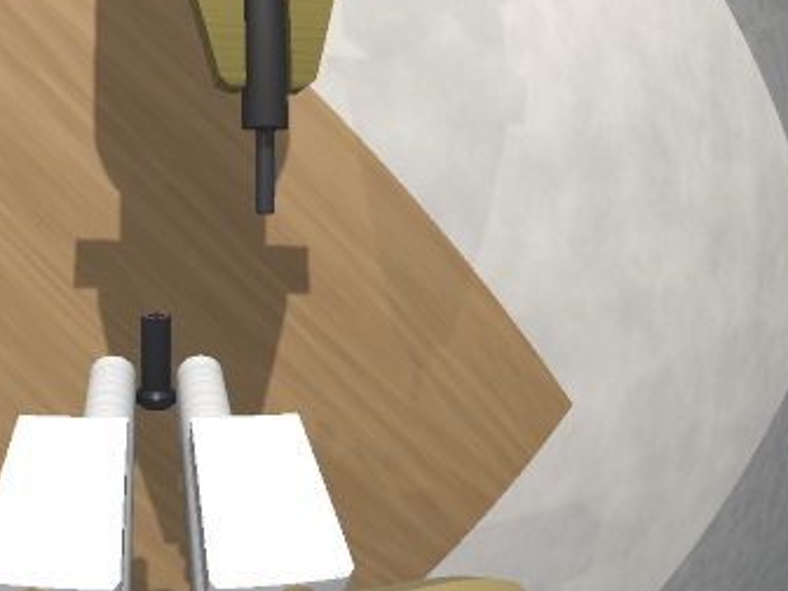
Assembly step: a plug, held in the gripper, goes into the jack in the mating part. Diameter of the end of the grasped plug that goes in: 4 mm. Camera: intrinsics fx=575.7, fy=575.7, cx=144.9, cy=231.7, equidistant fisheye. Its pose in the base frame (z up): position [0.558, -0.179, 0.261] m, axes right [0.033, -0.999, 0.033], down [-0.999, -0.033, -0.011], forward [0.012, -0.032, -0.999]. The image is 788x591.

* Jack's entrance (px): (156, 315)
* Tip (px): (265, 214)
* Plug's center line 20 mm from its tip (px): (265, 119)
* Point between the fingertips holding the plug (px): (264, 90)
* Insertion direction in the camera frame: [0.00, 1.00, 0.06]
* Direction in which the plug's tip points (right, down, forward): [0.00, 1.00, 0.06]
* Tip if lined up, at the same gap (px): (156, 211)
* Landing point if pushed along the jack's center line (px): (262, 336)
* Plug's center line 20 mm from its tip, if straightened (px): (265, 119)
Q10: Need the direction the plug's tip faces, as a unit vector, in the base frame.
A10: [-1.00, -0.04, -0.07]
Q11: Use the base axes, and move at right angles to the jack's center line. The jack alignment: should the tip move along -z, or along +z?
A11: -z
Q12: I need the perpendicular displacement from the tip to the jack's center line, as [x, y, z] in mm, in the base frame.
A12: [1.0, 21.5, -23.9]
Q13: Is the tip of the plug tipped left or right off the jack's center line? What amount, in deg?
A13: 0°
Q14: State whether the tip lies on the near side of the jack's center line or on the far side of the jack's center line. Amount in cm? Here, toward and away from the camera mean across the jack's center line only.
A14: Hard to tell from this view: probably between 2.40 cm to the near side and 1.30 cm to the near side. I'd look again from closer, or from another side.
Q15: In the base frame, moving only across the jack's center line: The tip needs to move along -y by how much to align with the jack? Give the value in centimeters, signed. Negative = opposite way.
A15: -2.15
